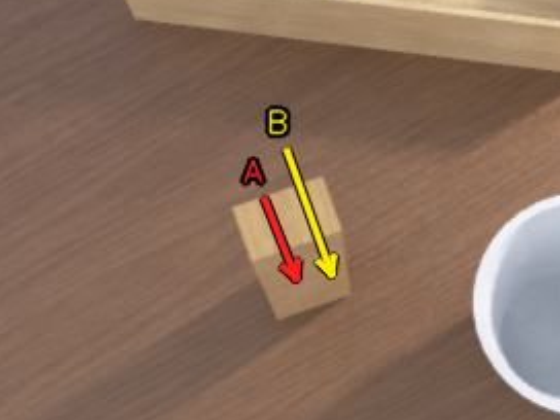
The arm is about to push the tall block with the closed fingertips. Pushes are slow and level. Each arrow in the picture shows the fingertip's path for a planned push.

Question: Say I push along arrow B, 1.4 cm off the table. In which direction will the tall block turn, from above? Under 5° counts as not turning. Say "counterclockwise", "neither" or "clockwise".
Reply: clockwise
